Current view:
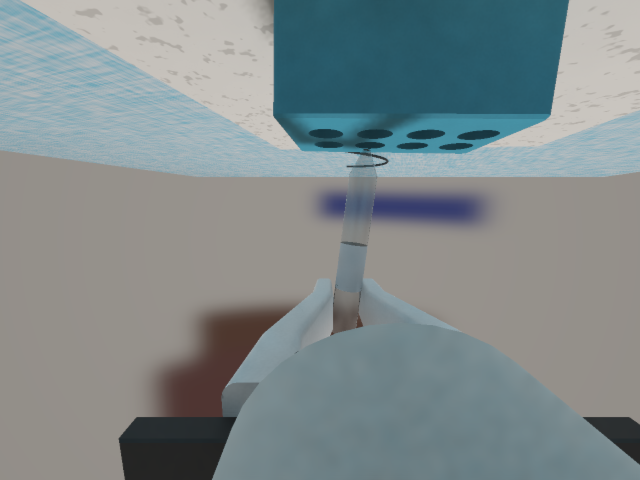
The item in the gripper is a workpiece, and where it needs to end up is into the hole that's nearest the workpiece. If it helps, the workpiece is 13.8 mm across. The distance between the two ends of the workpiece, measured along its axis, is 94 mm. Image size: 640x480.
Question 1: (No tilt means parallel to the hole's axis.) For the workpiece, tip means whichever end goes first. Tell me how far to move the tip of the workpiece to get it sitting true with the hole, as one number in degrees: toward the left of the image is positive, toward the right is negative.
4°

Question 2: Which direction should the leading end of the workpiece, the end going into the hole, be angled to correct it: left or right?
left

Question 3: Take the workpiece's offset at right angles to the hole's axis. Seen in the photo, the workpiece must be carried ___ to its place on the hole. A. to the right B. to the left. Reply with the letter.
A

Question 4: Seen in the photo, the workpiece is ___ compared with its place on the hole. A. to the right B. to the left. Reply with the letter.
B

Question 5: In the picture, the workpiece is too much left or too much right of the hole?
Too much left

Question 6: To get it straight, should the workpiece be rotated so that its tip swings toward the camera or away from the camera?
Toward the camera

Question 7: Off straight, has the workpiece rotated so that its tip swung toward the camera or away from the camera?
Away from the camera

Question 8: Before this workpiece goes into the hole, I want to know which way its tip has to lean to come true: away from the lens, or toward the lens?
Toward the lens
